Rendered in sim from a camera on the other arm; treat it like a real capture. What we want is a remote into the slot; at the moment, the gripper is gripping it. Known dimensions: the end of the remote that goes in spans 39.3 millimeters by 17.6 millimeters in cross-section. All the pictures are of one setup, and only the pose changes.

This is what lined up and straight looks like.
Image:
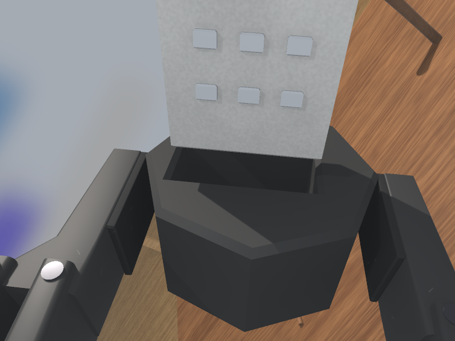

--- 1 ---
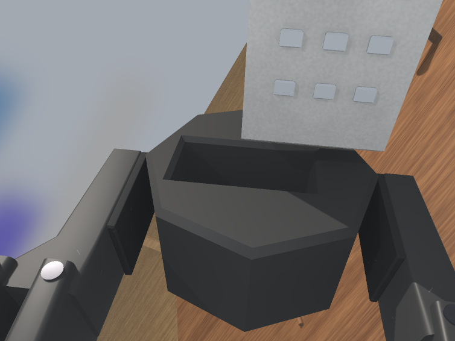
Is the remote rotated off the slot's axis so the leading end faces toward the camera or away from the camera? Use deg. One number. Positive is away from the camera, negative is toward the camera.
1
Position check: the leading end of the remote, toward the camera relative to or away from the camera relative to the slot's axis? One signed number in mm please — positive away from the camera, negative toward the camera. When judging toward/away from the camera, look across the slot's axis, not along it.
8.5
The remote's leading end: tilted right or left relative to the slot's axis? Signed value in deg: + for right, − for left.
-1
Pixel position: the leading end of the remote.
(309, 130)
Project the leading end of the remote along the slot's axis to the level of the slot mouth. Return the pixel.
(305, 152)

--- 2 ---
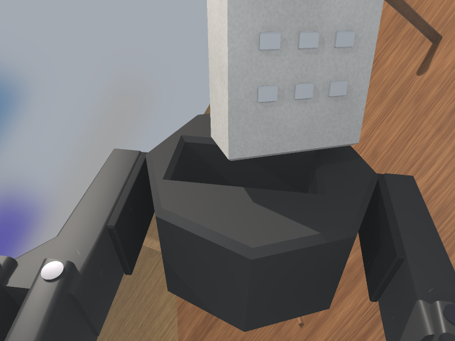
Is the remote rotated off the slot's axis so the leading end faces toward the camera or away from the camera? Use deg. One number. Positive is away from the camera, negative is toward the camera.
-12
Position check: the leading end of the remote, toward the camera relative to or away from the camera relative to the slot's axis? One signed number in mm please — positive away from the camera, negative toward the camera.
4.1
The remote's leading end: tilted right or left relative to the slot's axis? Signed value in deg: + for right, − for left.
3
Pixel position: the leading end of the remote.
(283, 142)
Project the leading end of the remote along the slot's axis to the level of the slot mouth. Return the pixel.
(281, 157)

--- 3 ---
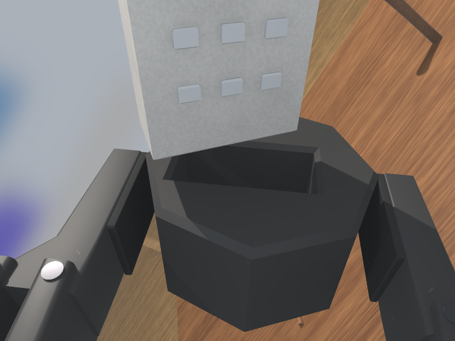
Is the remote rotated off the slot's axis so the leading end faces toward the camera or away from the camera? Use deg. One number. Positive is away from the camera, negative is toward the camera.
2
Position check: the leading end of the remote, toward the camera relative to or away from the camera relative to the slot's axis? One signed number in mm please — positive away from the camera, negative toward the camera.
0.1
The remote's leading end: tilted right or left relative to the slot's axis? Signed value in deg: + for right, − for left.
0
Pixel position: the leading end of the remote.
(218, 128)
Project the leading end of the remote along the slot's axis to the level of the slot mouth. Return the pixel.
(218, 161)

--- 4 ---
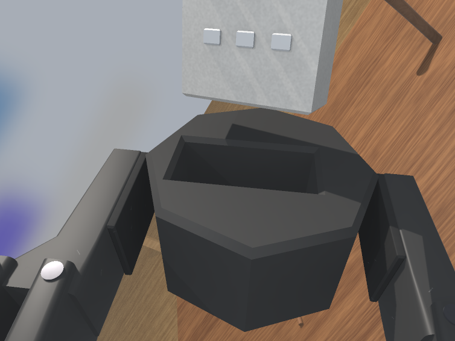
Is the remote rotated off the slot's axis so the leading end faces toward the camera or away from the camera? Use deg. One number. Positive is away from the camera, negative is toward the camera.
-18
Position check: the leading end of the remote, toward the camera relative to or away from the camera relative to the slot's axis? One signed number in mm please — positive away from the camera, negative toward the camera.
12.1
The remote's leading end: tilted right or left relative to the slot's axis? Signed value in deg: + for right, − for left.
-1
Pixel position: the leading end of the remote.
(254, 101)
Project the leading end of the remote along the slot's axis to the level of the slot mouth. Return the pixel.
(251, 139)

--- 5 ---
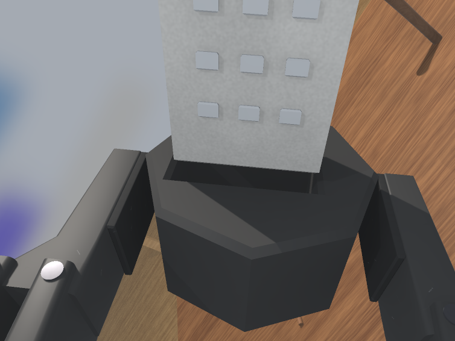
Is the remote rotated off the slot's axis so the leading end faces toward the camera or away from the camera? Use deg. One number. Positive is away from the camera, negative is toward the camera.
0
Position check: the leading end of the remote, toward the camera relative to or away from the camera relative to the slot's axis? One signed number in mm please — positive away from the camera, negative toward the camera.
0.3
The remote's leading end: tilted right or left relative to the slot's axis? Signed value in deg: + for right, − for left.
0
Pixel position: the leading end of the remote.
(248, 150)
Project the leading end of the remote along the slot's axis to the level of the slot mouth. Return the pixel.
(247, 161)

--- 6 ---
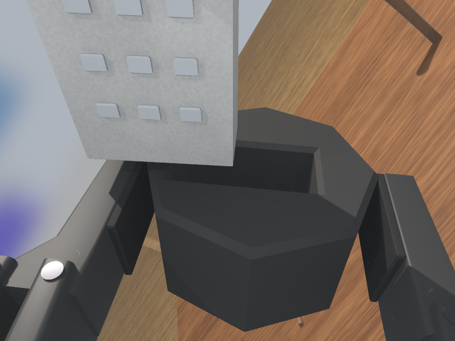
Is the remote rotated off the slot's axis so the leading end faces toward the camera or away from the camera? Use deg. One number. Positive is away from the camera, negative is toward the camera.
5
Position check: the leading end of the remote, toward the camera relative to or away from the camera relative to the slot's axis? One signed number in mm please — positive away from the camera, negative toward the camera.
2.9
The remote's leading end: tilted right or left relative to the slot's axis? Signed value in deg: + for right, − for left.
2
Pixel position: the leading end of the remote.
(167, 144)
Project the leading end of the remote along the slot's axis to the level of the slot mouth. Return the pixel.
(168, 157)
